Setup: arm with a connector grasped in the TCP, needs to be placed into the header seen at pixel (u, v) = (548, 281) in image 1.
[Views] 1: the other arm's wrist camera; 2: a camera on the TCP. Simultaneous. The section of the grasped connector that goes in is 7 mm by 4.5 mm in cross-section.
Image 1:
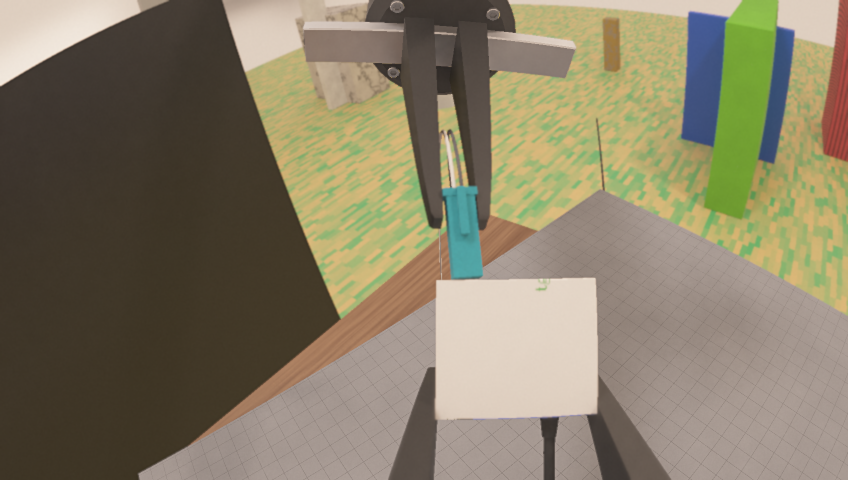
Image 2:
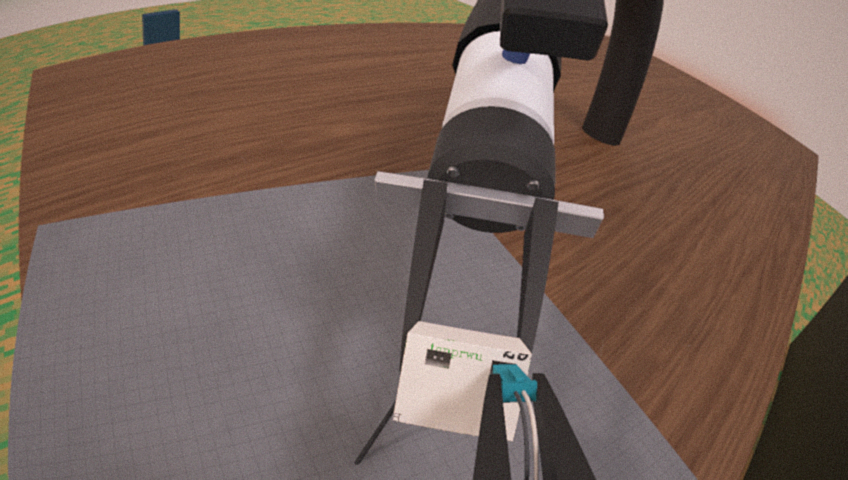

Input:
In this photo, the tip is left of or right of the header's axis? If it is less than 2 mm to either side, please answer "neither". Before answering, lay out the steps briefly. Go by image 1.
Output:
Tip at (467, 278), header at (548, 281)
Gap along the axis ≈ 1.0 mm
Pushed straight in, it lands at (467, 283)
Its miss has a component of 81.9 px left
Scale that way ≈ 4.17 px/mm
Offset = 81.9 / 4.17 = 19.6 mm
So: Left
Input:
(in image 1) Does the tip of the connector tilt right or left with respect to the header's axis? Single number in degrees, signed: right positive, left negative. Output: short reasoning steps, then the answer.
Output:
Tip at (467, 278)
20 mm back along its center line: (459, 198)
If it were straight, that would be at (466, 198)
The difference has a component of 7.0 px left
At about 4.02 px/mm, that's 7.0 / 4.02 = 1.7 mm
Its rear end leans asin(1.7 / 20) = 5° that way, so its tip points right
So: 5
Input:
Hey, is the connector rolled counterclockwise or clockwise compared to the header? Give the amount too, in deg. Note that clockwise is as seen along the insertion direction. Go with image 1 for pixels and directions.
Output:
10° counterclockwise
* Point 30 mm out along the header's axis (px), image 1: (542, 163)
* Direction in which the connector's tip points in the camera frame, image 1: [0.08, 0.97, -0.22]
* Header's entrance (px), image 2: (438, 358)
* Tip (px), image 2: (504, 371)
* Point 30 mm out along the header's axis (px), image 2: (430, 383)
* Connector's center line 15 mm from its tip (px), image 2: (514, 385)
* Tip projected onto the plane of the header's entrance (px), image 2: (504, 371)
